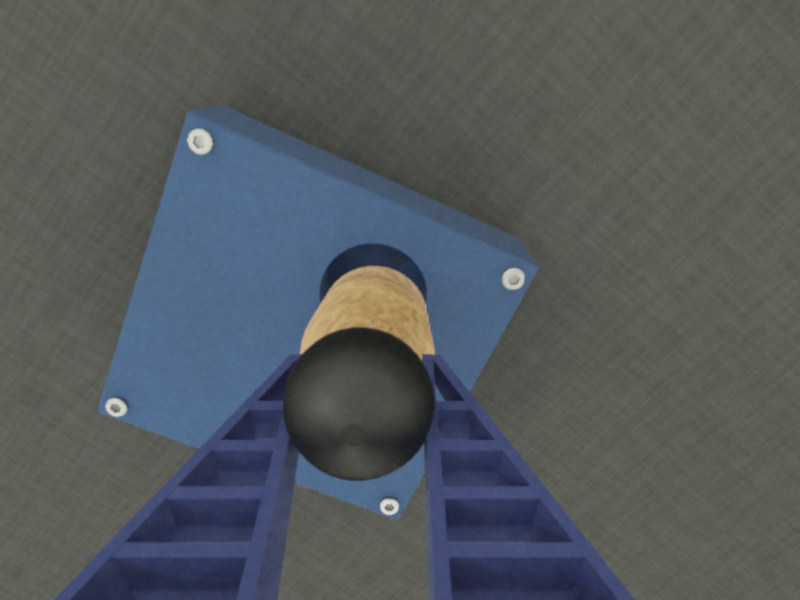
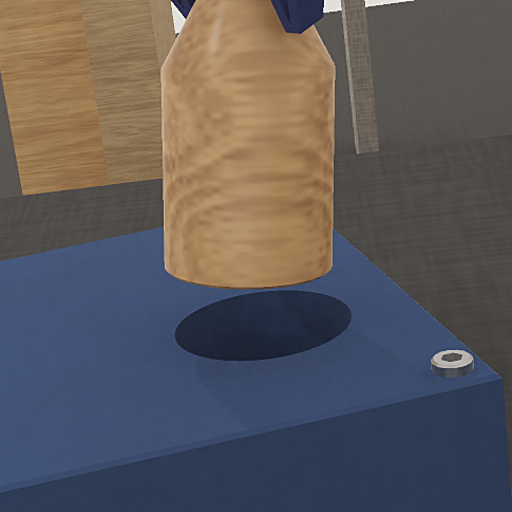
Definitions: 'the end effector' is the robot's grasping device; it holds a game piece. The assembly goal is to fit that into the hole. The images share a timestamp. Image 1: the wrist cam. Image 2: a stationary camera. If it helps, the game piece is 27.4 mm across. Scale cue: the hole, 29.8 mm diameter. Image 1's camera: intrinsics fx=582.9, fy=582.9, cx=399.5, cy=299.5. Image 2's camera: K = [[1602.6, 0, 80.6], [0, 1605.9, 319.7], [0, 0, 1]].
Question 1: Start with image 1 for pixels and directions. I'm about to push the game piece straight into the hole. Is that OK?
No. Swing the game piece's tail end 9° away from the camera, pivoting on its leading end. Shift the game piece 1.0 mm left and 2.0 mm toward the camera. Then guide it straight in.
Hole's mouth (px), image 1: x=373, y=295
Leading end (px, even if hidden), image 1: x=374, y=317
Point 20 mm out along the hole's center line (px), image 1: x=369, y=324
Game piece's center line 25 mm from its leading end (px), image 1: x=369, y=345
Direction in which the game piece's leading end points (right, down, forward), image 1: [0.00, -0.21, 0.98]
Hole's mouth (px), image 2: x=262, y=324
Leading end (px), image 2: x=247, y=267
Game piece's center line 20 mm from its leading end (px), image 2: x=247, y=147
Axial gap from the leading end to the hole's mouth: 11.0 mm
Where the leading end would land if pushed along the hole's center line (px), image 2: x=255, y=329
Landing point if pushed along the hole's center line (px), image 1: x=376, y=302
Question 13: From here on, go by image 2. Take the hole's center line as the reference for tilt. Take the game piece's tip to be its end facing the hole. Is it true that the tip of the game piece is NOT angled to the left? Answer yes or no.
no
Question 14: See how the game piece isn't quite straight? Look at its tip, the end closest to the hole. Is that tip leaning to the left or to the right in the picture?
Left
